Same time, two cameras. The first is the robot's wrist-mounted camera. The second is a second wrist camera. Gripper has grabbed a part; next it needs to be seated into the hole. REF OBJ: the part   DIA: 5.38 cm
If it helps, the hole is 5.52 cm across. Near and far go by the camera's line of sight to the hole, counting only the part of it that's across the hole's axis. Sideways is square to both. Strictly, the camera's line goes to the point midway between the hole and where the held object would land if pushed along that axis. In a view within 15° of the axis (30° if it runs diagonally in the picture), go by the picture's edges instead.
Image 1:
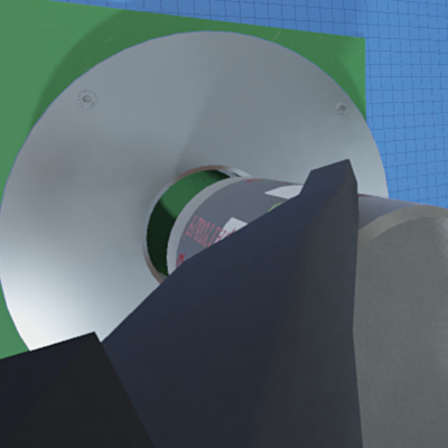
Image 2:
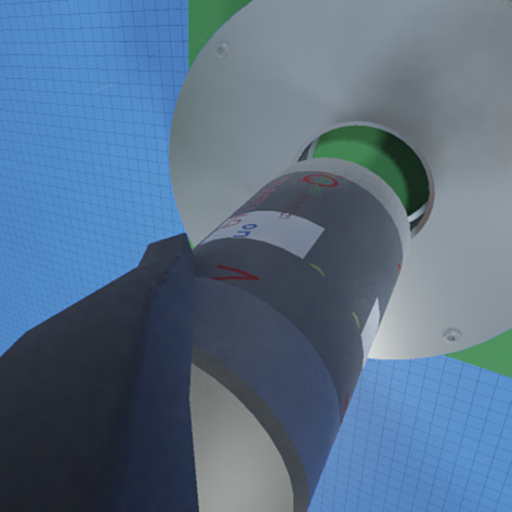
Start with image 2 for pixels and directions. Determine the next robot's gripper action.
It's lined up and straight, so slide it straight in.
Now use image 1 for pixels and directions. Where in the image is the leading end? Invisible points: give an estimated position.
[241, 248]
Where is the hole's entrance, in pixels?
[213, 232]
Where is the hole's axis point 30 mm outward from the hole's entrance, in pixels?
[235, 245]
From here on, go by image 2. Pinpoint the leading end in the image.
[329, 227]
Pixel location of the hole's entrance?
[355, 191]
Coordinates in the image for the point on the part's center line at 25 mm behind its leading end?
[307, 259]
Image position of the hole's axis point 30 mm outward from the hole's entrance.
[334, 219]
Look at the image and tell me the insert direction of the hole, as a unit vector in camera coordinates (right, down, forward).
[0.53, -0.41, 0.74]
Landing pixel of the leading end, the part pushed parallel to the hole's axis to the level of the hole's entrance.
[355, 191]
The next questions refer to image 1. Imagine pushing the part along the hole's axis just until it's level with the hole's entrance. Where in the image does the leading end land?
[213, 232]
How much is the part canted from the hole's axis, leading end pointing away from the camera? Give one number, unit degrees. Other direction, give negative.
0
